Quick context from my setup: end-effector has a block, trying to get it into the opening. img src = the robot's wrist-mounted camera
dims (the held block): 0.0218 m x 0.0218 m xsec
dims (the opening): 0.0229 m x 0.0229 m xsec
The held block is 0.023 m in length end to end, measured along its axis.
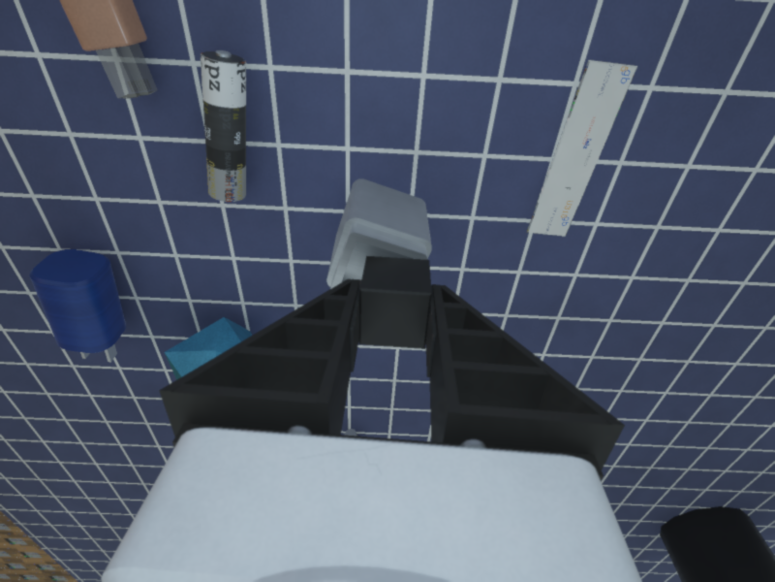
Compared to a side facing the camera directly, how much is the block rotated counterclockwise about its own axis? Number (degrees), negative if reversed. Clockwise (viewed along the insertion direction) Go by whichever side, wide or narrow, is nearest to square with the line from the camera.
0.0
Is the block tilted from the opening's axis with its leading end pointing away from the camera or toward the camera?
Away
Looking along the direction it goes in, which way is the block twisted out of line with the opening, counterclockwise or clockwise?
It's twisted 17.3° counterclockwise out of line.
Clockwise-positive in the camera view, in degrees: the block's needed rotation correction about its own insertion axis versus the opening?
17.3°
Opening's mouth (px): (377, 275)
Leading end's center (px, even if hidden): (396, 284)
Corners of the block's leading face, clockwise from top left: (368, 256), (427, 260), (422, 309), (367, 305)
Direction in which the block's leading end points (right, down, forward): [0.06, -0.54, 0.84]
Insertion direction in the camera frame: [0.02, -0.62, 0.79]
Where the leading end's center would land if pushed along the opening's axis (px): (396, 279)
